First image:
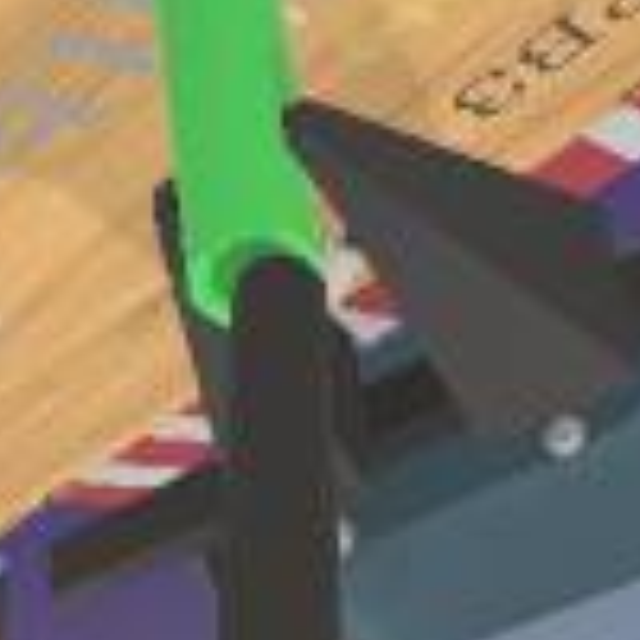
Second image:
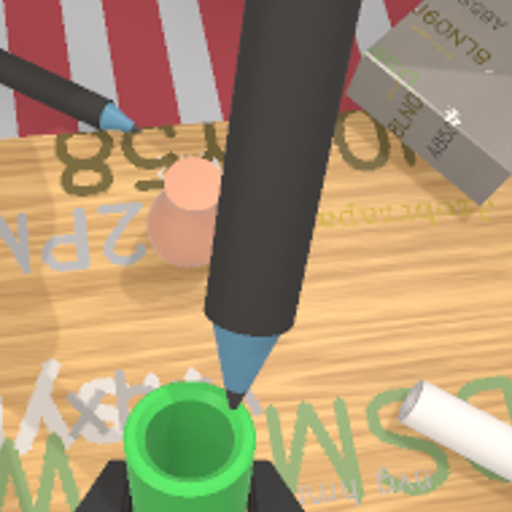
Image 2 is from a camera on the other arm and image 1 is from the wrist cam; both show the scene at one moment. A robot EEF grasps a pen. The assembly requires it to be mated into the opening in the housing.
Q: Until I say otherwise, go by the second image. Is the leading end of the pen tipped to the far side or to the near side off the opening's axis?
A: near side
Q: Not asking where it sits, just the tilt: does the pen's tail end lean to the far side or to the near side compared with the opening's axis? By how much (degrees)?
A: far side, 22°
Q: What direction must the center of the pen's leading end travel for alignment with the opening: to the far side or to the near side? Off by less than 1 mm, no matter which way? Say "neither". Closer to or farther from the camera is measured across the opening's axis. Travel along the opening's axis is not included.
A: near side
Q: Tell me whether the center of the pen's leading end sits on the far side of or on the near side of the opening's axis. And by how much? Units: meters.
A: far side, 0.003 m
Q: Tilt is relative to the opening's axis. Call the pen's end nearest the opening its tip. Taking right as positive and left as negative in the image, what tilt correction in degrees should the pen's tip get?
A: 5°
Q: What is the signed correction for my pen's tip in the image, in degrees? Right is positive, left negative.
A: 5°
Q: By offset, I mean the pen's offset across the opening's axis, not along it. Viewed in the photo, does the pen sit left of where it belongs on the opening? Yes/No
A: No
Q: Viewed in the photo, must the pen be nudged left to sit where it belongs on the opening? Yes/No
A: Yes
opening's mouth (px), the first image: x=256, y=282
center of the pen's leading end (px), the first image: x=279, y=245
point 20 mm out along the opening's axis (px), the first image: x=276, y=434
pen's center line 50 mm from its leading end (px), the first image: x=280, y=515
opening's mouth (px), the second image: x=189, y=433
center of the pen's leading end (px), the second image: x=233, y=407
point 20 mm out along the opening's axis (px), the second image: x=189, y=314
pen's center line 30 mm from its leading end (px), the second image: x=278, y=139
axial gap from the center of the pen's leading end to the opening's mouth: 0.000 m
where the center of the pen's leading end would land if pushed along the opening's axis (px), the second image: x=232, y=408
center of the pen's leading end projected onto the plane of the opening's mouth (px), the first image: x=279, y=243
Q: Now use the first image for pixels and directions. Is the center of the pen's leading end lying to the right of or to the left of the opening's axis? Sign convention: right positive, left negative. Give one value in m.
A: 0.003
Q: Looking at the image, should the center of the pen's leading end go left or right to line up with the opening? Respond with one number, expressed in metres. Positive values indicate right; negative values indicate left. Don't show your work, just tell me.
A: -0.003
